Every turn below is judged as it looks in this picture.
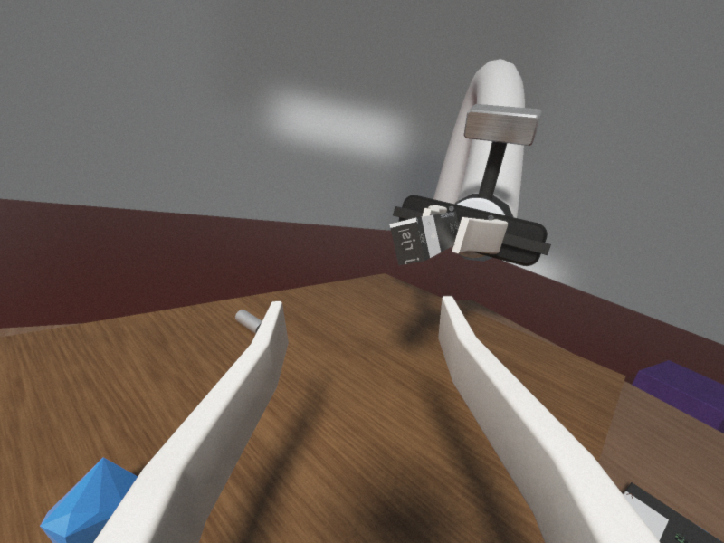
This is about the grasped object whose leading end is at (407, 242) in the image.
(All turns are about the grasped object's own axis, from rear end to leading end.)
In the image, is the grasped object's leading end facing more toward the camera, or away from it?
Toward

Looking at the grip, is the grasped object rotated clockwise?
No
